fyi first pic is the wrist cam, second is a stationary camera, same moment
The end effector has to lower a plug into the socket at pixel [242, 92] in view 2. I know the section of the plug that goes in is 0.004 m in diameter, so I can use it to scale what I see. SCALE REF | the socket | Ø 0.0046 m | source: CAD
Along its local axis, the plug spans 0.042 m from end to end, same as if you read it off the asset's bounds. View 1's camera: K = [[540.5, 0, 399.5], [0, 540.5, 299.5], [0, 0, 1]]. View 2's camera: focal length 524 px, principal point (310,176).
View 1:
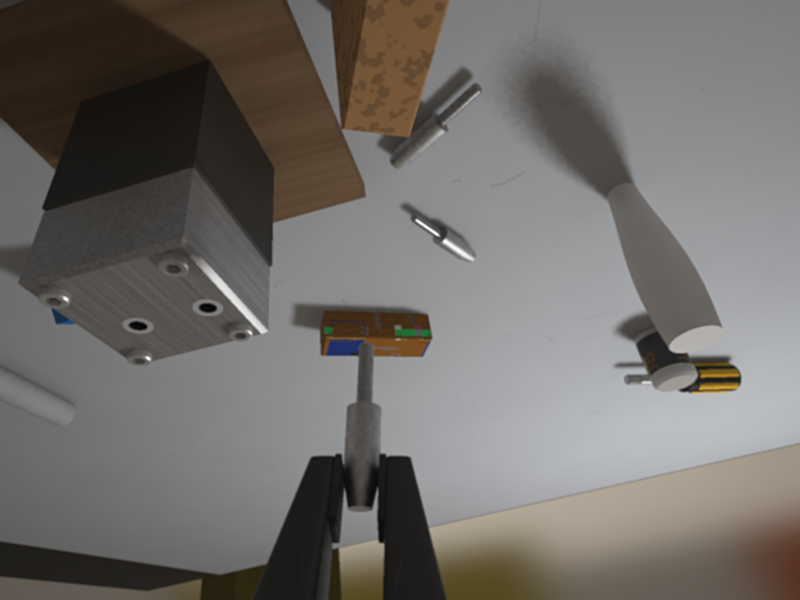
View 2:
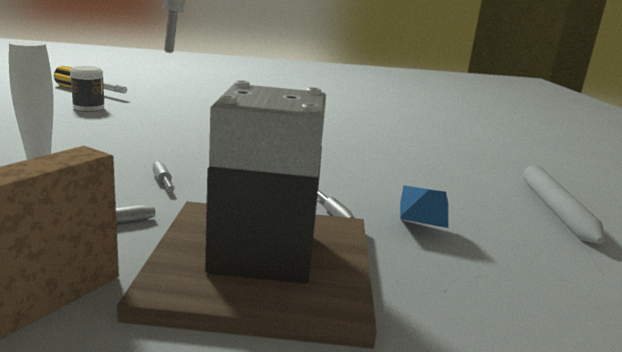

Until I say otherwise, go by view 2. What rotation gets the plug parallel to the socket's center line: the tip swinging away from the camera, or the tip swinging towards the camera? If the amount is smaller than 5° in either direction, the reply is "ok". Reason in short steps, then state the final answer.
If it were straight, the plug would be seen about 81° from end-on
It's seen about 79° from end-on
Its back end leans 81 - 79 = 2° towards the camera, so its tip points away from the camera
=> ok

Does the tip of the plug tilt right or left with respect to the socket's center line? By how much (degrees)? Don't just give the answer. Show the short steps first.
Tip at (168,52)
20 mm back along its center line: (173,5)
If it were straight, that would be at (168,4)
The difference has a component of 5.6 px right
At about 2.46 px/mm, that's 5.6 / 2.46 = 2.3 mm
Its back end leans asin(2.3 / 20) = 7° that way, so its tip points left
=> Left, 7°

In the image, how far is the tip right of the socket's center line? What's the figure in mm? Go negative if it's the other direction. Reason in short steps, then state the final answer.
Tip at (168,52), socket at (242,92)
Gap along the axis ≈ 10.3 mm
Pushed straight in, it lands at (168,75)
Its miss has a component of 74.2 px left
Scale that way ≈ 2.41 px/mm
Offset = 74.2 / 2.41 = 30.8 mm
=> -30.8

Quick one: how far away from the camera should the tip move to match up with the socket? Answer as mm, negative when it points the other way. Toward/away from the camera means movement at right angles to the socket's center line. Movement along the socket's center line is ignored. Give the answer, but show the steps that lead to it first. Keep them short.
View 2: tip at (168,52), socket at (242,92)
View 1: tip at (366,344), socket at (207,307)
Let g be the gap along the axis, d the offset away from view 2's camera, and s the offset to the right in view 2
s ≈ -30.8 mm
In view 2 it looks 15.2 mm out along the axis: 0.98 g + 0.21 d + 0.02 s = 15.2
In view 1 it looks 40.3 mm across the axis (right is positive): 0.73 d - 0.69 s = 40.3
Solving: g = 10.5 mm, d = 26.1 mm
=> -26.1
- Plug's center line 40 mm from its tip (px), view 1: (360,501)
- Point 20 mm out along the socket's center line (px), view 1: (200,377)
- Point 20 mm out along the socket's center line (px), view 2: (245,42)
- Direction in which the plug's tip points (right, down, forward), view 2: [-0.21, 0.91, 0.36]
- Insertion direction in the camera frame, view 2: [-0.09, 0.93, 0.35]
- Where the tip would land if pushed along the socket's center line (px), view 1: (363,312)

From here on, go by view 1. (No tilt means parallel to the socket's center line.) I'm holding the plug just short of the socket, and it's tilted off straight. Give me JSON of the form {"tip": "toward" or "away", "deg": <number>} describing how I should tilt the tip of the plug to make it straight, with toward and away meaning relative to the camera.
{"tip": "away", "deg": 2}

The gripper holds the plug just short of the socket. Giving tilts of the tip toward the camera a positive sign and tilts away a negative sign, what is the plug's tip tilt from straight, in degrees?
+2°
